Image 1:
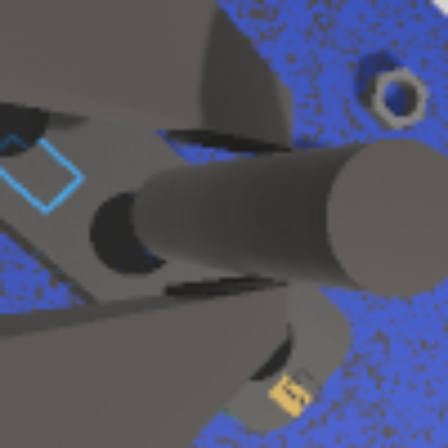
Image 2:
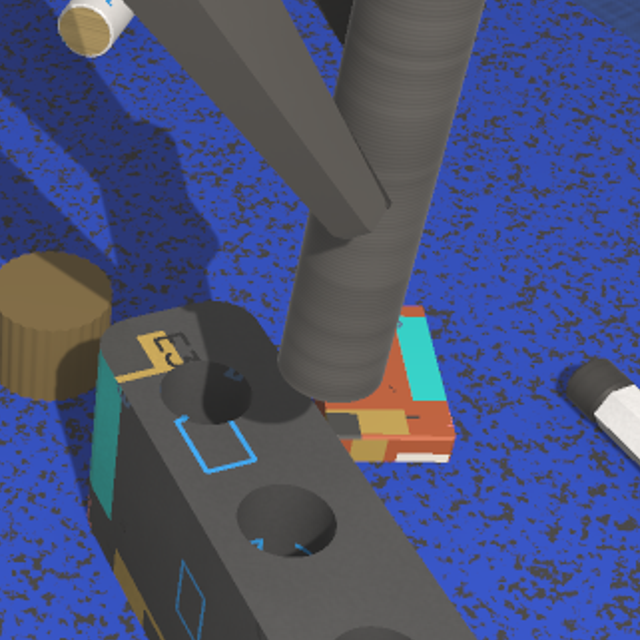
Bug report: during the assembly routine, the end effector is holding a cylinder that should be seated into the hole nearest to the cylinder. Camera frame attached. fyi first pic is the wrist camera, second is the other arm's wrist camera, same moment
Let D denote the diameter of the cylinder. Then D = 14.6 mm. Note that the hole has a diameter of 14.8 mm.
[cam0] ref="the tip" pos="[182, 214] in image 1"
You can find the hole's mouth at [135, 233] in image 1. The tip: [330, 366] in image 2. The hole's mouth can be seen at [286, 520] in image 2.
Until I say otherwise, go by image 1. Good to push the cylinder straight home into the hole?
Not yet. Move the cylinder 1.2 mm to the left and 3.5 mm toward the bottom of the picture. Then slide it straight in.
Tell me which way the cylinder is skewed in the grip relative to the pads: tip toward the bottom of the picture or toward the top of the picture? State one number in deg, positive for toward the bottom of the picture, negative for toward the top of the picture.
+0.2
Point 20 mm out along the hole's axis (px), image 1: [160, 236]
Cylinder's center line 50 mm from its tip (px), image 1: [302, 216]
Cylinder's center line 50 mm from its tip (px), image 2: [402, 68]
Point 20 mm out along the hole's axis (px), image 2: [304, 426]
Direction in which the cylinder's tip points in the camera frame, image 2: [0.00, 0.71, 0.71]
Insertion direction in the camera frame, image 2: [0.03, 0.72, 0.70]
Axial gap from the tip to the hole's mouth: 29.4 mm
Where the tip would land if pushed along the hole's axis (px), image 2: [302, 507]
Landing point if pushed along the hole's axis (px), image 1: [142, 213]
